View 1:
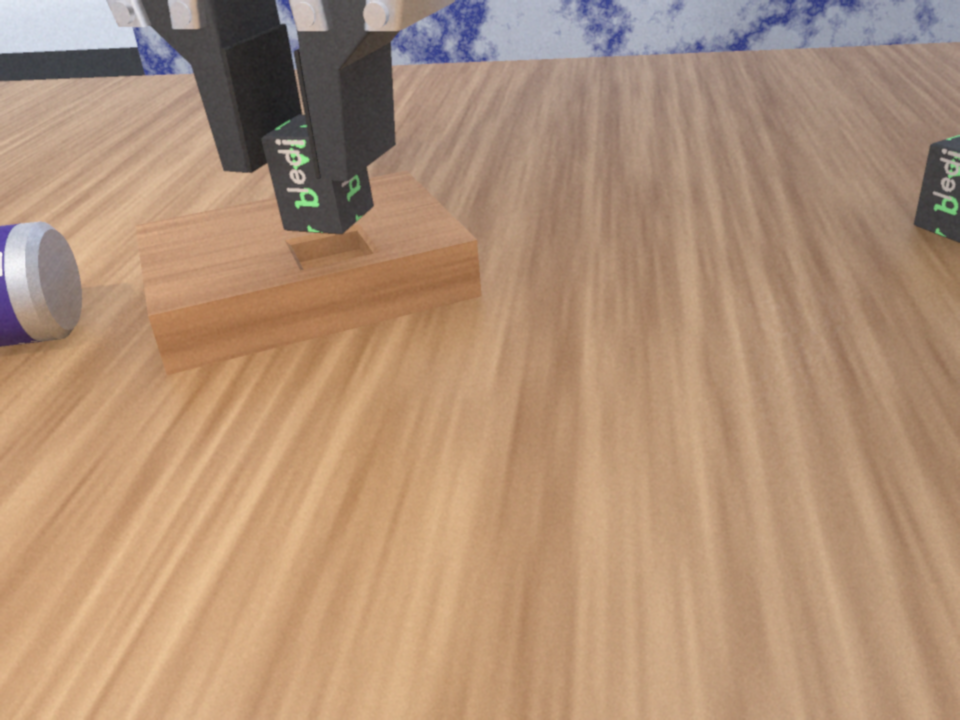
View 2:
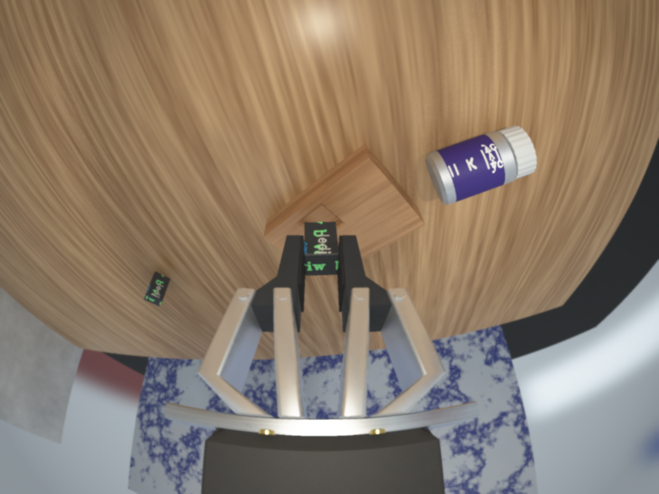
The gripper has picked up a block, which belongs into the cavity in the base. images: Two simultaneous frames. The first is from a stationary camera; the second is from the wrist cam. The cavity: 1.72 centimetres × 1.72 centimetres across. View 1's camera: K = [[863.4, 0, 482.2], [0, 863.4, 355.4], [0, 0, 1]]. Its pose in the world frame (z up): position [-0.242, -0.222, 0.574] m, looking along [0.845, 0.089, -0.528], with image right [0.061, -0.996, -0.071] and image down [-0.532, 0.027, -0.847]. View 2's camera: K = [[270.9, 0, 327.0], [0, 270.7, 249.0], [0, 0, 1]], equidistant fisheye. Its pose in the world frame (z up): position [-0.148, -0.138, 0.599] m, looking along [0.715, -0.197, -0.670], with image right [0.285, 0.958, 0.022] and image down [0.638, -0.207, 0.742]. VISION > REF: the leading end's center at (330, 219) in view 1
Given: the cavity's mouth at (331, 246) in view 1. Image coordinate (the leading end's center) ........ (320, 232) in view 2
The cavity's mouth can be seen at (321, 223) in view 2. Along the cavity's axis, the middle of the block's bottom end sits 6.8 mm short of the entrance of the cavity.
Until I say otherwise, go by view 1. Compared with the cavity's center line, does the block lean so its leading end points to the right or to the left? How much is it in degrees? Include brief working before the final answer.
Leading end at (330, 219)
10 mm back along its center line: (321, 180)
If it were straight, that would be at (323, 179)
The difference has a component of 1.5 px to the left
At about 4.32 px/mm, that's 1.5 / 4.32 = 0.3 mm
Its back end leans asin(0.3 / 10) = 2° that way, so its leading end points to the right
So: right, 2°
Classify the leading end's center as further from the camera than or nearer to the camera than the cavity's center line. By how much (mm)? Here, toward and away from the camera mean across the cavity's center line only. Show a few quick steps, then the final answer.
View 1: leading end at (330, 219), cavity at (331, 246)
View 2: leading end at (320, 232), cavity at (321, 223)
Let g be the gap along the axis, d the offset away from view 1's camera, and s the offset to the right in view 1
s ≈ 0.8 mm
In view 1 it looks 6.2 mm out along the axis: 0.92 g + 0.4 d = 6.2
In view 2 it looks -0.6 mm across the axis (right is positive): 0.55 d - 0.84 s = -0.6
Solving: g = 6.7 mm, d = 0.1 mm
So: further, 0.1 mm
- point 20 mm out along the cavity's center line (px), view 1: (317, 167)
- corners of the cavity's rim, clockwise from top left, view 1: (289, 240), (356, 226), (374, 251), (304, 267)
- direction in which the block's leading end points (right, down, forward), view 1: [0.10, 0.84, 0.53]
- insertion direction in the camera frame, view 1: [0.07, 0.85, 0.53]
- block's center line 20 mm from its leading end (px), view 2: (321, 260)
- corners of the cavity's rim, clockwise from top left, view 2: (299, 222), (322, 206), (343, 223), (320, 238)
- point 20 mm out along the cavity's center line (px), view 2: (321, 250)
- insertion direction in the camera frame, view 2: [-0.02, -0.74, 0.67]
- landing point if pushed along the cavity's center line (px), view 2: (320, 224)
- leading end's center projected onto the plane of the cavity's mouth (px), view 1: (334, 245)
